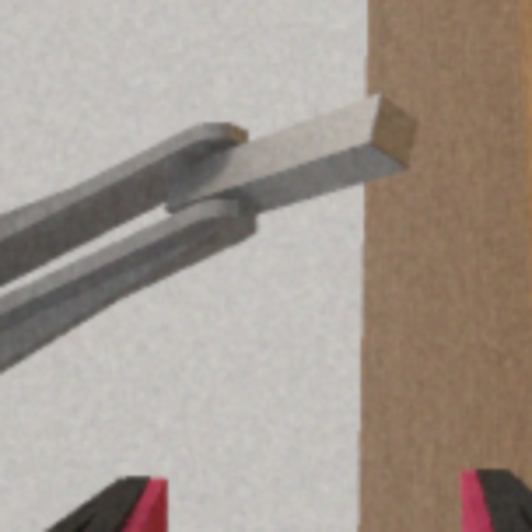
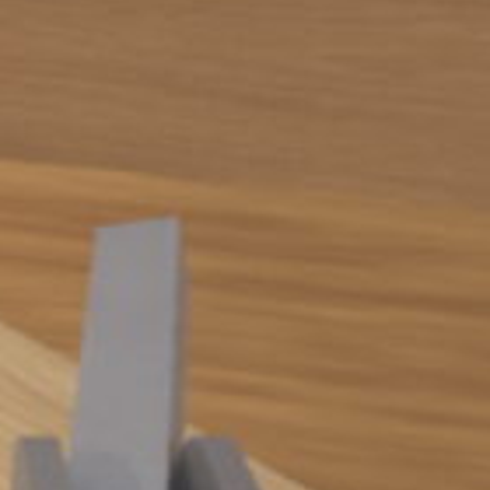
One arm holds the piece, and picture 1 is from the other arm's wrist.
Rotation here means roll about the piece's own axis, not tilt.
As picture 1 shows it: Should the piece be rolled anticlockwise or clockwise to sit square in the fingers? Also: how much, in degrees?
Anticlockwise, 16.7°
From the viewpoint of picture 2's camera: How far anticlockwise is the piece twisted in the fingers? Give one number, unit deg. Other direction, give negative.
16.7
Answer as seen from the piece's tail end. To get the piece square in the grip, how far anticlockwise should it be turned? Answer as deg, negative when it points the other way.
-16.7
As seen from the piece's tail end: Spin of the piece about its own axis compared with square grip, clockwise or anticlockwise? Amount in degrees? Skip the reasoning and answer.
Anticlockwise, 16.7°
